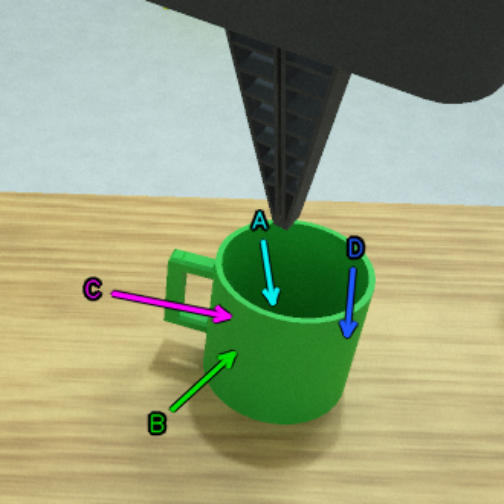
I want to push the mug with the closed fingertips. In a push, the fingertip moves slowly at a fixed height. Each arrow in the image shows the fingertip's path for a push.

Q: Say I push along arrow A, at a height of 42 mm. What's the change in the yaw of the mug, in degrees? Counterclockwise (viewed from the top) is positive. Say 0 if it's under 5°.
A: 0
